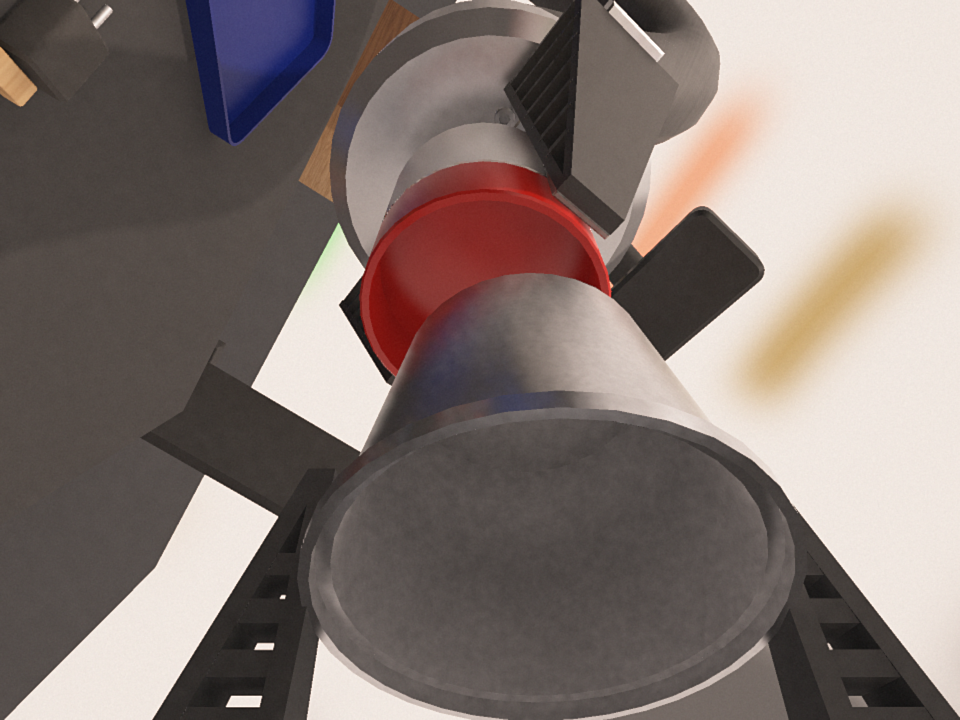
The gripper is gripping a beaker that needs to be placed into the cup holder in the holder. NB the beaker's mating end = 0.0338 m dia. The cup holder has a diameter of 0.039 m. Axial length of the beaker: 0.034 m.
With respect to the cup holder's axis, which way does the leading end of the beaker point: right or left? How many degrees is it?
0°
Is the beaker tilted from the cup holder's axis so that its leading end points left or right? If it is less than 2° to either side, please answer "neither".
neither
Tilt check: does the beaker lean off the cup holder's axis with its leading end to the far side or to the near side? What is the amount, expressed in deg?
0°
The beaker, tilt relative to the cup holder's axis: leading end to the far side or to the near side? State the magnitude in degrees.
0°
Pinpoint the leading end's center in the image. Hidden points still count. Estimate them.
[526, 383]
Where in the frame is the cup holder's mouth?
[485, 313]
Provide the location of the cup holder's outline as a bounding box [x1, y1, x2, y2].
[369, 200, 601, 404]
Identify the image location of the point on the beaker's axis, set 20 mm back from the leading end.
[536, 489]
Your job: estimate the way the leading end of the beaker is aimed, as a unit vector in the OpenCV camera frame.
[0.00, -0.56, 0.83]
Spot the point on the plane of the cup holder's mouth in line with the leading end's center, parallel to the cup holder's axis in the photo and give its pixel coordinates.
[518, 311]
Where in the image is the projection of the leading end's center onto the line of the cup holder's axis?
[486, 386]
